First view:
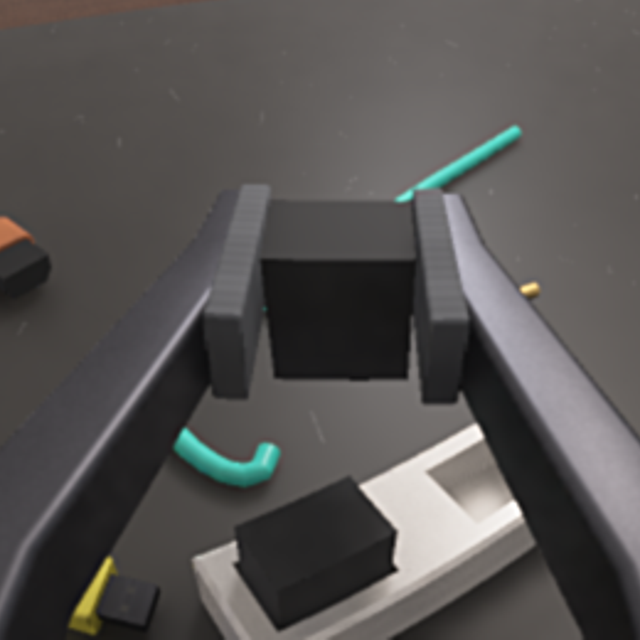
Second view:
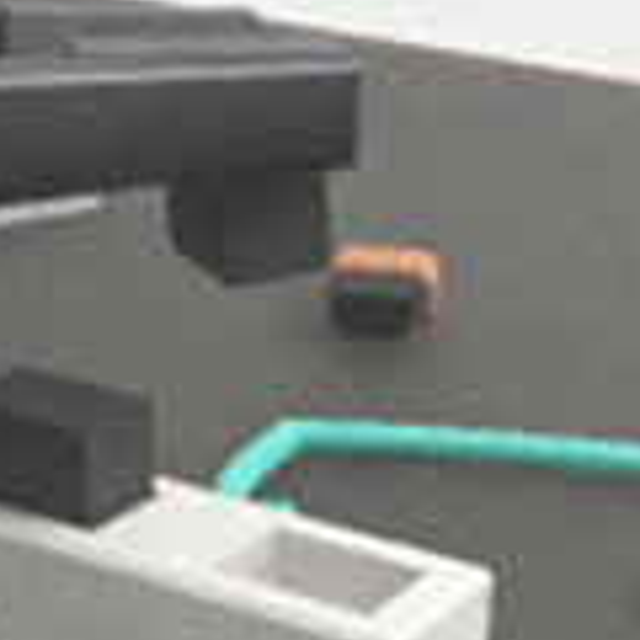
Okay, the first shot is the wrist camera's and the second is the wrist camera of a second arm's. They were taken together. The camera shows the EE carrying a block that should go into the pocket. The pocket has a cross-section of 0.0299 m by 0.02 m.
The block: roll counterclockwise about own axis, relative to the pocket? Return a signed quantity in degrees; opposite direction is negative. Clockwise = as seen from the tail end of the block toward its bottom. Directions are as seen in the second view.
-34
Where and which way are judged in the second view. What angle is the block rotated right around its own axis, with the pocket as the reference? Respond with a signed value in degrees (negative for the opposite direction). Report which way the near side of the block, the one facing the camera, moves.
-34
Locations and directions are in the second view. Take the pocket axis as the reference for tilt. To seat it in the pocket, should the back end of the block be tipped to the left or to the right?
right
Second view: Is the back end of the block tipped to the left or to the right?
left
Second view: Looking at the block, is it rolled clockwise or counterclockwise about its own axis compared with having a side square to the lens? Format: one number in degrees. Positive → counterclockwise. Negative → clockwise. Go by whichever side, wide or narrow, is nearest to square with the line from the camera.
20
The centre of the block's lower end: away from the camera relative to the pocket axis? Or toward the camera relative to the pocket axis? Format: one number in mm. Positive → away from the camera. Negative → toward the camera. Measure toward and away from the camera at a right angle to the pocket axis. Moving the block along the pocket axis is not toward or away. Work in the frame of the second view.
37.4
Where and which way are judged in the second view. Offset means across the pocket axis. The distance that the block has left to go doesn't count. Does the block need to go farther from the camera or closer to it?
Closer to the camera, by 37.4 mm.
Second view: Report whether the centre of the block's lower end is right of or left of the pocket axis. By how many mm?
left, 11.5 mm
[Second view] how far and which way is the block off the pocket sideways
11.5 mm left
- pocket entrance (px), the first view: [497, 468]
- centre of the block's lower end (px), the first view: [341, 349]
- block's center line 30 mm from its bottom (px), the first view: [339, 244]
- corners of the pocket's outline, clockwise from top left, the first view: [424, 471], [513, 419], [567, 464], [477, 524]
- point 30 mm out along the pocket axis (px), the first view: [519, 387]
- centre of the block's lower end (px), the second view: [250, 259]
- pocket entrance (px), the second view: [320, 569]
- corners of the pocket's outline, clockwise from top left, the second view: [204, 568], [275, 524], [435, 570], [370, 619]
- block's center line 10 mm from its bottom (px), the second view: [244, 198]
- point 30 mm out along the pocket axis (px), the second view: [324, 387]
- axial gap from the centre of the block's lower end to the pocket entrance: 37.8 mm
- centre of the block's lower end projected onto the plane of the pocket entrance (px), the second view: [251, 473]
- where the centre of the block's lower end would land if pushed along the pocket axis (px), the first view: [337, 456]
